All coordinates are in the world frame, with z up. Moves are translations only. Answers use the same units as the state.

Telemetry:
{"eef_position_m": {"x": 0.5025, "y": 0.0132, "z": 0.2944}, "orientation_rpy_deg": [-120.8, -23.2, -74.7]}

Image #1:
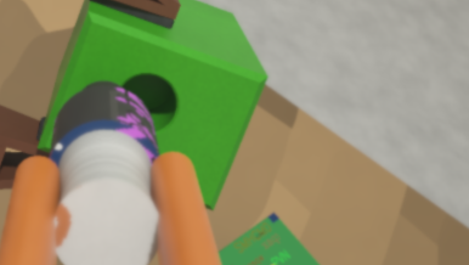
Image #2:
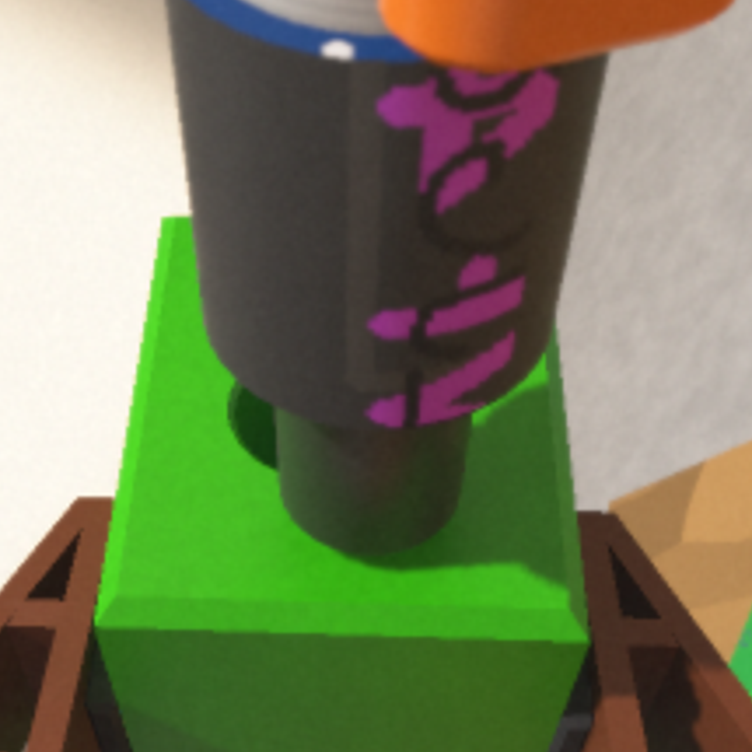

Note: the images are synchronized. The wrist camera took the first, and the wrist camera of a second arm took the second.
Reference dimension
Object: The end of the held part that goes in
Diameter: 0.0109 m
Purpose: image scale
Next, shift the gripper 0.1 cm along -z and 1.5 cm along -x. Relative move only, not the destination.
{"x": -0.0150, "y": 0.0000, "z": -0.0010}
